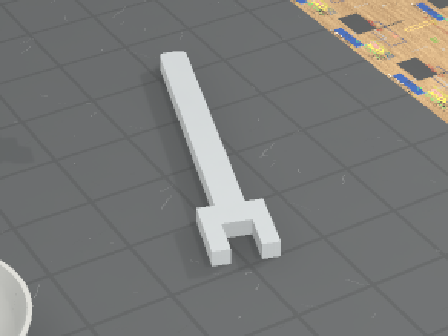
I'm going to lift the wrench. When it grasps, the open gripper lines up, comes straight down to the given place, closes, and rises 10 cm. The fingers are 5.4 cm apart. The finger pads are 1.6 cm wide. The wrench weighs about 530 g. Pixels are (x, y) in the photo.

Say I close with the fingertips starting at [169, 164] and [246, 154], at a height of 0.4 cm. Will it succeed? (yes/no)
yes
